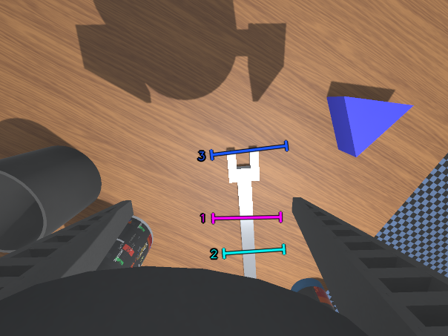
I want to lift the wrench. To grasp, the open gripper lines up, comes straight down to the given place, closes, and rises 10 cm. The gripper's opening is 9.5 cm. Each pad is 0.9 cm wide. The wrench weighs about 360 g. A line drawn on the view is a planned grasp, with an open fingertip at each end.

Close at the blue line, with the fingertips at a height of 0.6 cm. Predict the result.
It swings in the fingers, since they grip too far from its center of mass.
